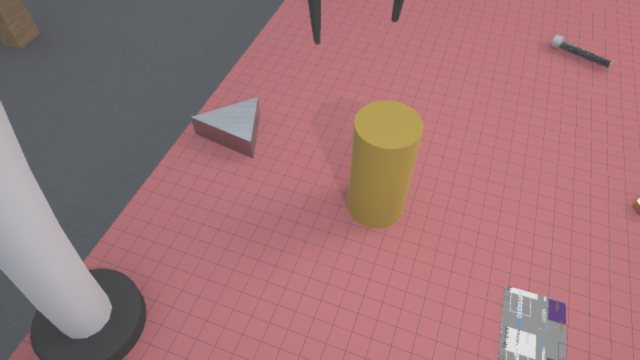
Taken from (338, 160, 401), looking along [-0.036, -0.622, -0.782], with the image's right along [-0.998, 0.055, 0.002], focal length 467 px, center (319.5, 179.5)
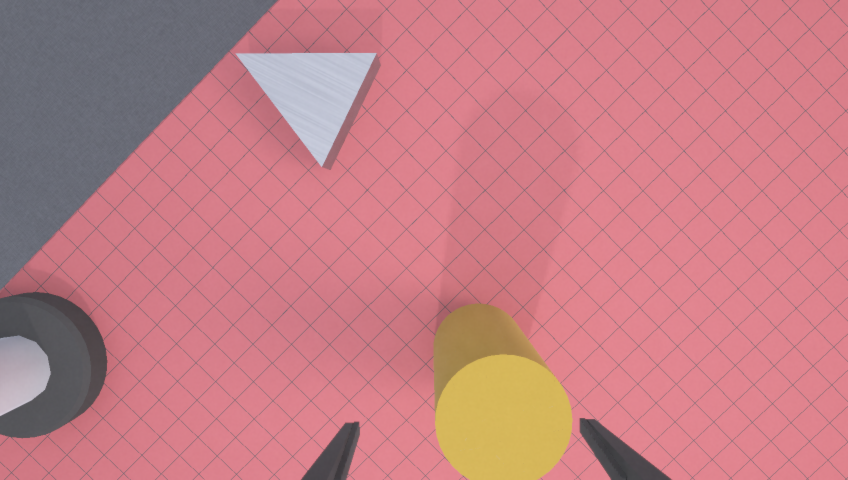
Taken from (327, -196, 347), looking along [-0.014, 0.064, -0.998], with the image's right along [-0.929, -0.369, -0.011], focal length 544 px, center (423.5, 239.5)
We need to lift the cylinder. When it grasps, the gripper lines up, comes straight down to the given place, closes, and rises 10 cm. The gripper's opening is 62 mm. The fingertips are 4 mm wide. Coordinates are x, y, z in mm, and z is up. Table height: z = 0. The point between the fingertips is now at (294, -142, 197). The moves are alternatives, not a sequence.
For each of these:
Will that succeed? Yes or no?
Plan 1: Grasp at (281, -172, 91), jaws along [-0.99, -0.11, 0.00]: No
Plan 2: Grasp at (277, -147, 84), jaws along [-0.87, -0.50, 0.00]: No
